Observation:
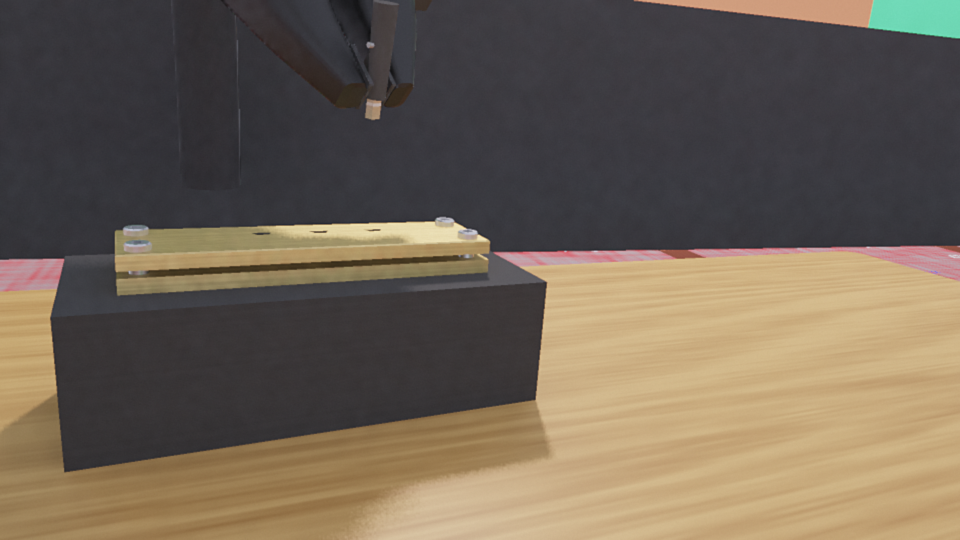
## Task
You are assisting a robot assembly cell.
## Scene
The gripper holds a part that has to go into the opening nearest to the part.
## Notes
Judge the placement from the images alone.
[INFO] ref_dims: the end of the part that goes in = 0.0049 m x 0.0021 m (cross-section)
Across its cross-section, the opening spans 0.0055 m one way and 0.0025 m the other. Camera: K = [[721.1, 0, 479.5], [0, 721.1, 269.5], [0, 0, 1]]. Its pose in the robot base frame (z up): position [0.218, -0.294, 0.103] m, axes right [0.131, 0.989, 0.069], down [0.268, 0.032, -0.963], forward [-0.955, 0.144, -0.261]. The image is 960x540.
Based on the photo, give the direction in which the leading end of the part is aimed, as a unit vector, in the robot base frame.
[-0.20, -0.08, -0.98]

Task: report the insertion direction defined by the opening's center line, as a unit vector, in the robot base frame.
[0.00, 0.00, -1.00]

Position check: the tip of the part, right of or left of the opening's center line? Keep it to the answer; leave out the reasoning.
Left

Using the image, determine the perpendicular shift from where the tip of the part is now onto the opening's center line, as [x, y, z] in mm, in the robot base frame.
[3.1, 1.1, 0.0]

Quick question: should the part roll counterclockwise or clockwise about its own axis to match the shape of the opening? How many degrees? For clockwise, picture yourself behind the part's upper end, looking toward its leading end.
Unclear from this view: somewhere between 42° clockwise and 11° clockwise. I'd look again from closer, or from another side.

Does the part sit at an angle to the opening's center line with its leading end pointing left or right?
Left

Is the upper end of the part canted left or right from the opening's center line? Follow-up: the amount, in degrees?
4° right

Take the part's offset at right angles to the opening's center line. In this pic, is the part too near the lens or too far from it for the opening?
Too far

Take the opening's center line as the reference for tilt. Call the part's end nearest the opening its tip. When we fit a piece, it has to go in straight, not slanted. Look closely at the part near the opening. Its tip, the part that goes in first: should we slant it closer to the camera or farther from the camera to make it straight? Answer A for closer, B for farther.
A

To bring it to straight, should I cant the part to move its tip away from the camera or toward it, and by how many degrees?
Tip toward the camera, 11°

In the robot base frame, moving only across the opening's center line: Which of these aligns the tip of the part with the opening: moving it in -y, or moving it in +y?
+y

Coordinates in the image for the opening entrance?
(373, 230)

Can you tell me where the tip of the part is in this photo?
(373, 118)

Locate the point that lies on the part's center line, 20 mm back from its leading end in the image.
(380, 54)

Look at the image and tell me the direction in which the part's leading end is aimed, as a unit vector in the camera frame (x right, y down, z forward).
[-0.17, 0.89, 0.43]

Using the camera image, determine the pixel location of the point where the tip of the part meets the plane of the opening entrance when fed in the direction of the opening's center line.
(370, 228)

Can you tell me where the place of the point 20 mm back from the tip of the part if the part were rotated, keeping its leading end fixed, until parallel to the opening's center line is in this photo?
(375, 52)
